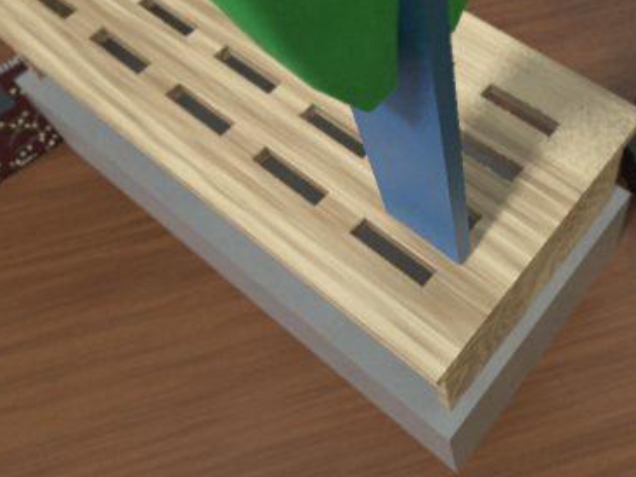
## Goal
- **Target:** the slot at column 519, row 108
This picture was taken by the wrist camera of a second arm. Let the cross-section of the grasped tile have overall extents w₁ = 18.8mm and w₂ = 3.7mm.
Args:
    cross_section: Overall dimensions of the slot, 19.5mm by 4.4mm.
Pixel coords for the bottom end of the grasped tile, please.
(428, 231)

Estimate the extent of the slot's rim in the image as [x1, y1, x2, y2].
[480, 82, 560, 136]

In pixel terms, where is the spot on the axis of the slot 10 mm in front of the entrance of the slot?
(520, 81)

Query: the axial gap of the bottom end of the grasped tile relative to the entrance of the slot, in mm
3

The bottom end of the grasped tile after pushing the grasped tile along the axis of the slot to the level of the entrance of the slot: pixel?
(429, 238)

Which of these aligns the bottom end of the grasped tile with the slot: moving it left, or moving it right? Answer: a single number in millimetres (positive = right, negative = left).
21

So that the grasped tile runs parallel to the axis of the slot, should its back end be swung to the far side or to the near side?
Far side

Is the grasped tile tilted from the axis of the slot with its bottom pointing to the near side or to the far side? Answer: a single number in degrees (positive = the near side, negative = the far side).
-6

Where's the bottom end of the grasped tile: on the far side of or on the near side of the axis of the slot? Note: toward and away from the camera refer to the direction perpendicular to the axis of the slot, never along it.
Near side
